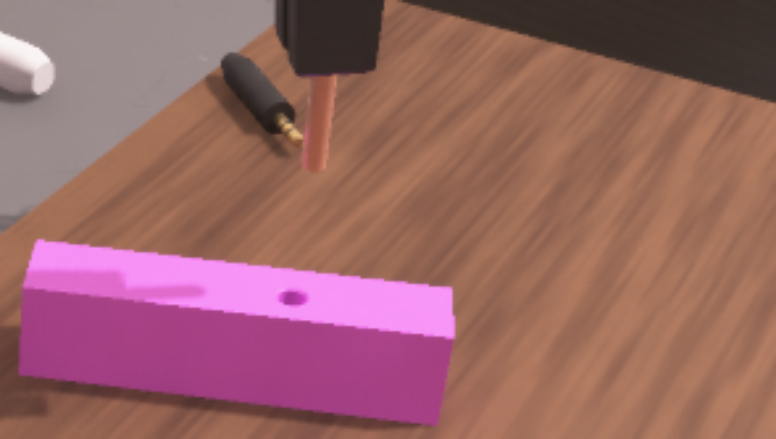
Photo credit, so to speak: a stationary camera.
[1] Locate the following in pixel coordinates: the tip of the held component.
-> [313, 166]
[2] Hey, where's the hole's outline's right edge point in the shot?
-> [306, 298]
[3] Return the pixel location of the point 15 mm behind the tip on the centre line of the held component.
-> [320, 102]
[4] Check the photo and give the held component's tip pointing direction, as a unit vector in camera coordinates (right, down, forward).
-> [-0.04, 0.82, 0.57]
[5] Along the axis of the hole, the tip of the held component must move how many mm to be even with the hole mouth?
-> 30.0 mm
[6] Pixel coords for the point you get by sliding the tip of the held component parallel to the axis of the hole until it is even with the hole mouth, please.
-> [296, 288]
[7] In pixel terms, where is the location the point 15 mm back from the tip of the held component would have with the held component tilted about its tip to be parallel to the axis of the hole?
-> [321, 101]
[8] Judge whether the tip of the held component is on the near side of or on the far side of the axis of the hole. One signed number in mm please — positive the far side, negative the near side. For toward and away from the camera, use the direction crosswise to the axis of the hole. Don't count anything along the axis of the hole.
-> 3.6
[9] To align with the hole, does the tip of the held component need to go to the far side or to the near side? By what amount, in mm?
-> near side, 3.6 mm
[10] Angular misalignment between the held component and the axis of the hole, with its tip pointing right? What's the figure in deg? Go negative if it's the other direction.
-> 1
